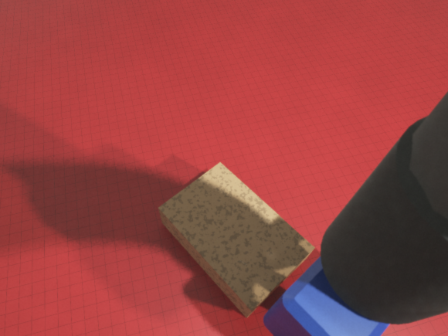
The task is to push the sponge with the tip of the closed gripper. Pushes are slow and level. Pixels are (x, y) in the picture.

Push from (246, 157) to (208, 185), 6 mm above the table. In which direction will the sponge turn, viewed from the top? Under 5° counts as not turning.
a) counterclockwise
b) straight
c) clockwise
a
